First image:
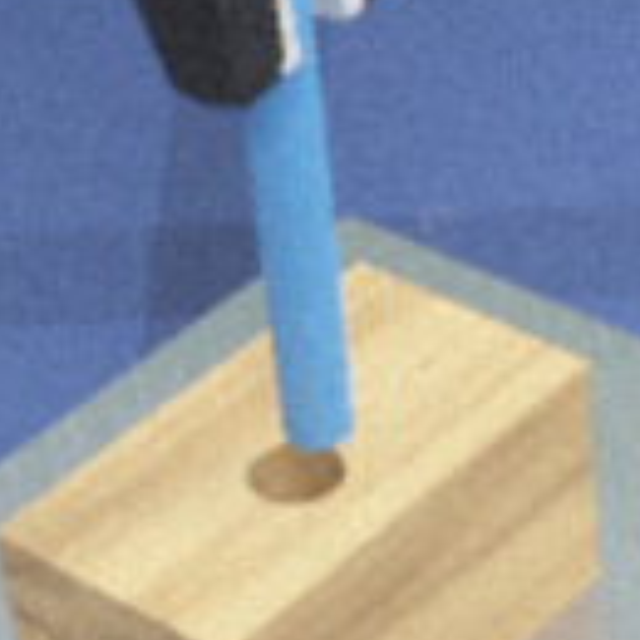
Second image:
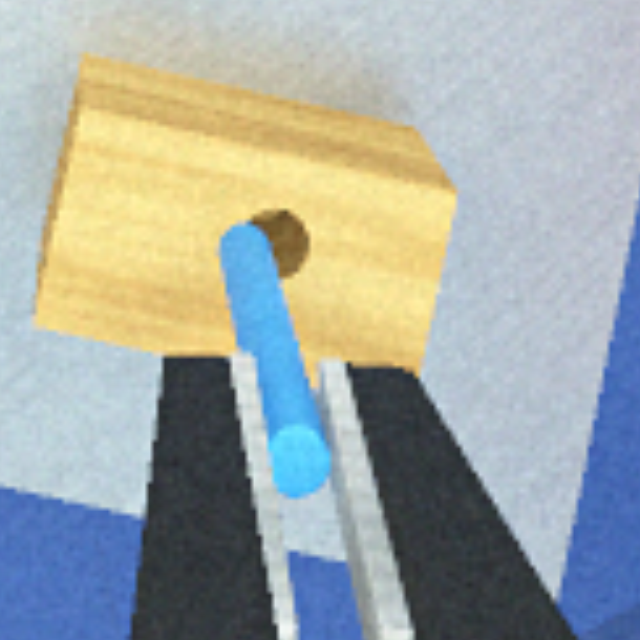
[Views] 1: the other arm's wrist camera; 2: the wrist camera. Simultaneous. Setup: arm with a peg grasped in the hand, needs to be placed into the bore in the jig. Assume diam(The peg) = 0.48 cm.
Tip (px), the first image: [318, 430]
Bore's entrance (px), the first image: [295, 473]
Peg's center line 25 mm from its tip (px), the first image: [280, 99]
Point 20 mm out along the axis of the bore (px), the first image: [264, 215]
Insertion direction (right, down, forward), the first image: [0.05, 0.74, 0.67]
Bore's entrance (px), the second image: [274, 244]
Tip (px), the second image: [243, 248]
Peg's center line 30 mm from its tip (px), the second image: [283, 408]
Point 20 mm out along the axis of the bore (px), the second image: [303, 341]
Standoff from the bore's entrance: 1.4 mm
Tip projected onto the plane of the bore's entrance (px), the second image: [242, 242]
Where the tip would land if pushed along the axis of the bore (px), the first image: [320, 446]

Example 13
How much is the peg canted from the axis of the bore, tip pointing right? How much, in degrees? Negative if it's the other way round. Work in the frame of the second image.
0

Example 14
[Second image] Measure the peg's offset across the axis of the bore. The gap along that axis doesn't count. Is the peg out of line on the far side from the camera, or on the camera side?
On the camera side, 1.0 mm.

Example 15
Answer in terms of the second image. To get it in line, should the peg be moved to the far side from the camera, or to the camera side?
To the far side from the camera, 1.0 mm.

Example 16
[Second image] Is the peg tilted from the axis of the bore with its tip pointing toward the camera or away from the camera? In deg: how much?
0°
